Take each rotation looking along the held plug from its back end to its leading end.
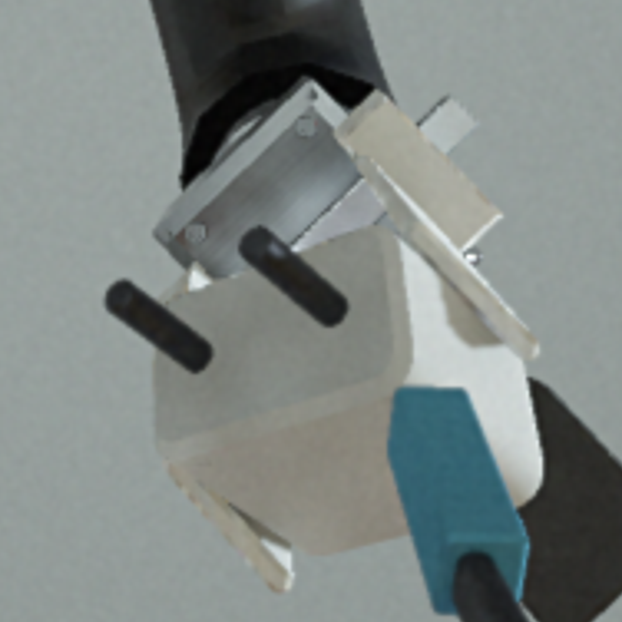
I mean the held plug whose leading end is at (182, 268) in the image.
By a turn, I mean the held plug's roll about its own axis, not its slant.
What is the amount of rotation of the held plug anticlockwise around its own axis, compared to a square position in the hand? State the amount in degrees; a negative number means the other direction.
+29
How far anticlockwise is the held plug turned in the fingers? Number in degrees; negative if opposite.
+29
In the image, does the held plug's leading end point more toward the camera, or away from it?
toward
